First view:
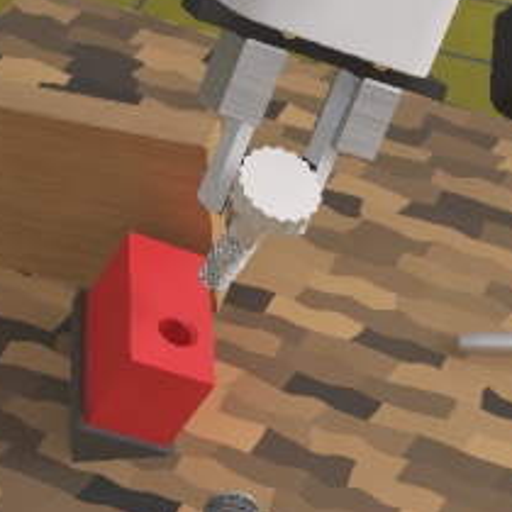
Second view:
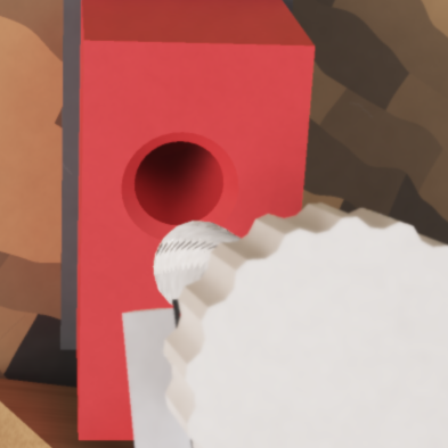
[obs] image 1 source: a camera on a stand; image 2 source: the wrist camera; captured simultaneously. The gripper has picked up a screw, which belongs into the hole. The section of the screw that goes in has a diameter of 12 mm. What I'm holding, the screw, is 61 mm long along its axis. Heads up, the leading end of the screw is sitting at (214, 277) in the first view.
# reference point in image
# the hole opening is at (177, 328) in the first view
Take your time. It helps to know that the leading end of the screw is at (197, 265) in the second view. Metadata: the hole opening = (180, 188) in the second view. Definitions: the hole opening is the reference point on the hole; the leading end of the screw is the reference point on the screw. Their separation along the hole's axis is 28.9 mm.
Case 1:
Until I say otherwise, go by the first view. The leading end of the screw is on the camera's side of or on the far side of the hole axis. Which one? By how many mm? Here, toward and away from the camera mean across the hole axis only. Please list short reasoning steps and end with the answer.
The first view: leading end at (214, 277), hole at (177, 328)
The second view: leading end at (197, 265), hole at (180, 188)
Let g be the gap along the axis, d the offset away from the first view's camera, and s the offset to the right in the first view
s ≈ 0.0 mm
In the first view it looks 22.2 mm out along the axis: 0.77 g + 0.64 d = 22.2
In the second view it looks -0.1 mm across the axis (right is positive): -0.66 d - 0.75 s = -0.1
Solving: g = 28.7 mm, d = 0.2 mm
Answer: Far side, 0.2 mm

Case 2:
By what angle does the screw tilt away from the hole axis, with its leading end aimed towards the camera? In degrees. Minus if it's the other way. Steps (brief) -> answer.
If it were straight, the screw would be seen about 52° from end-on
It's seen about 37° from end-on
Its back end leans 52 - 37 = 15° towards the camera, so its leading end points away from the camera
Answer: -15
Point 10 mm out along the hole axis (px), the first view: (189, 311)
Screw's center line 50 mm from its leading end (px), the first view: (268, 201)
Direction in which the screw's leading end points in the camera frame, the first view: [-0.42, 0.47, 0.77]
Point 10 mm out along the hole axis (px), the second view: (185, 212)
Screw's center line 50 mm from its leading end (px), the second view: (314, 356)
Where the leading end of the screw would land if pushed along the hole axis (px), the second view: (179, 188)
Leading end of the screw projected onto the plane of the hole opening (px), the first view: (177, 328)

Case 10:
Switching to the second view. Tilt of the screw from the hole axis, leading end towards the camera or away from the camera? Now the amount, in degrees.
Away, 11°

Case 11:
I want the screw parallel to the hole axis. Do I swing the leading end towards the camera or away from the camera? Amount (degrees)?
Towards, 11°

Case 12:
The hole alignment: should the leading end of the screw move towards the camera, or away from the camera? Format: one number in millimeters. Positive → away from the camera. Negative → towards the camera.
0.0
